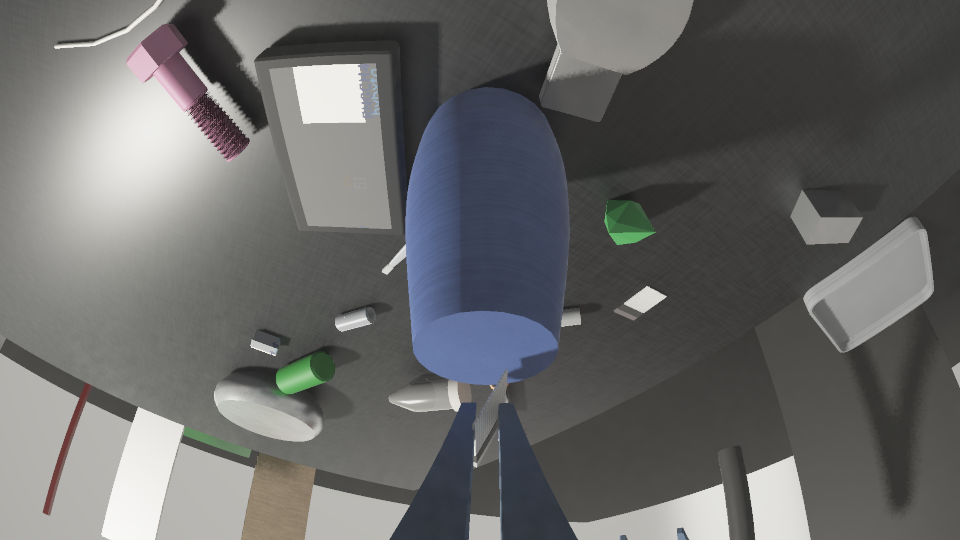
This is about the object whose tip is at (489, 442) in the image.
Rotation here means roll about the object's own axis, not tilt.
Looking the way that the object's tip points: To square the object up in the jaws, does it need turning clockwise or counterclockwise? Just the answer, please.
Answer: counterclockwise

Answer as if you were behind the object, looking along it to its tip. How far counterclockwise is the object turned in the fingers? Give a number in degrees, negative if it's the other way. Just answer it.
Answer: -26

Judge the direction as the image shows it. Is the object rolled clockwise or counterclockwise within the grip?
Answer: clockwise

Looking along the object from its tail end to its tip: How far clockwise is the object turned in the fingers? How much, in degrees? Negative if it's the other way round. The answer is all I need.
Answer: 26
